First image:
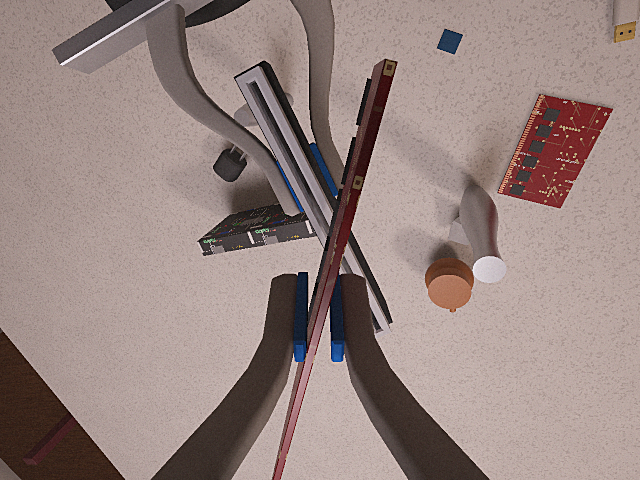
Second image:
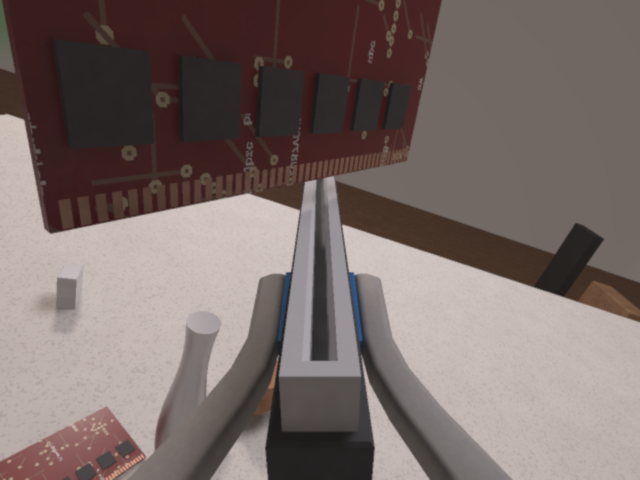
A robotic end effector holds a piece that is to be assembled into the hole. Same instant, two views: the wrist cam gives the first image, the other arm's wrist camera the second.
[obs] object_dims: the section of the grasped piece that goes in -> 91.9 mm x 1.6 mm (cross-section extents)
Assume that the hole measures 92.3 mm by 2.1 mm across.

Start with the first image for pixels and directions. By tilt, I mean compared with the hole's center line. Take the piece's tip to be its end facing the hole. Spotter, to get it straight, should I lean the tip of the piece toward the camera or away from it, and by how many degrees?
Away from the camera, 2.4°
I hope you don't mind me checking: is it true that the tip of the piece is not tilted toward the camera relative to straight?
No
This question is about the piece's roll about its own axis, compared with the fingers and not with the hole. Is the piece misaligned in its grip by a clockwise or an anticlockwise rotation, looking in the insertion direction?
Clockwise
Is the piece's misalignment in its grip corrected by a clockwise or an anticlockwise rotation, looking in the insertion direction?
Anticlockwise
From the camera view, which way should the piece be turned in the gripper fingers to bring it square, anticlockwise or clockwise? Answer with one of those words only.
anticlockwise
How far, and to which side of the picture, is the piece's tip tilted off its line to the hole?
6.7° to the right
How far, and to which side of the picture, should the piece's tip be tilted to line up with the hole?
6.7° to the left
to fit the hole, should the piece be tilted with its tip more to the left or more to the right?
left
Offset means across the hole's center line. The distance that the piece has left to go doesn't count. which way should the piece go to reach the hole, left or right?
left
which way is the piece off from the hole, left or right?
right
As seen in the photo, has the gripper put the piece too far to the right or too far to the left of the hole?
It has put it too far to the right.
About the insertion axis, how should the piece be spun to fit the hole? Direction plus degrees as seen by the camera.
CCW 38.9°
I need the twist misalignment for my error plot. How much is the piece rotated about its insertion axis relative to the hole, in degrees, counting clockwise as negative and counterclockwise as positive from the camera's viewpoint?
-38.9°
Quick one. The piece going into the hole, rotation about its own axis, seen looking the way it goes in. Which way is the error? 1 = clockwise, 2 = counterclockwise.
1
